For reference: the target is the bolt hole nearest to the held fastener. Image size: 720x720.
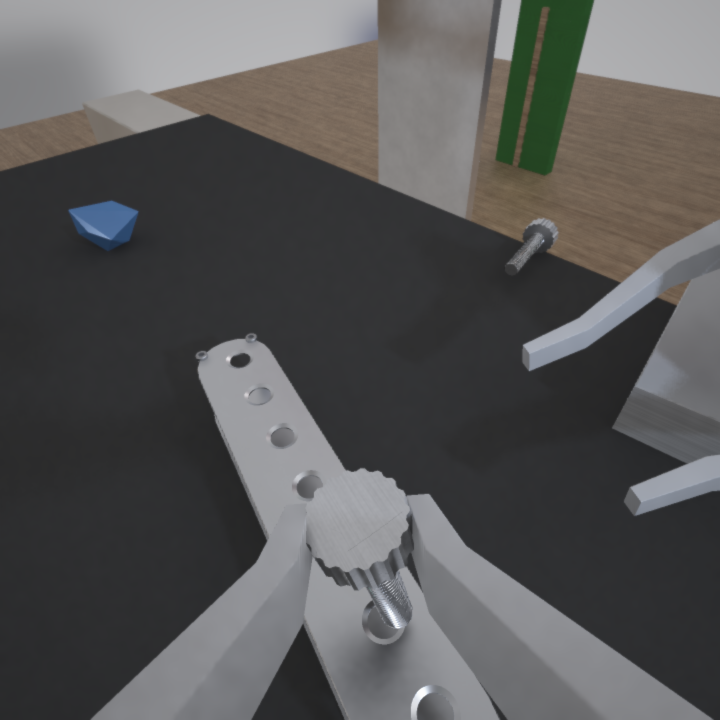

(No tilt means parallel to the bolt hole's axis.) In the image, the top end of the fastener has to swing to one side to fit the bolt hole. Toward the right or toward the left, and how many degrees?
Toward the right, 10°
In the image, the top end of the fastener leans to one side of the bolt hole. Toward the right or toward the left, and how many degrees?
Toward the left, 10°
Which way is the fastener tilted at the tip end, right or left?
Right
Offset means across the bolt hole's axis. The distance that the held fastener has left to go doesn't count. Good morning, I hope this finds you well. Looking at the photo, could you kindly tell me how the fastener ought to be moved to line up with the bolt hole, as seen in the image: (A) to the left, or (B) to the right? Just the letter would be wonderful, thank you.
A
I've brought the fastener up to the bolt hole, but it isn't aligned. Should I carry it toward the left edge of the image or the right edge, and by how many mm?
The left edge, 4 mm
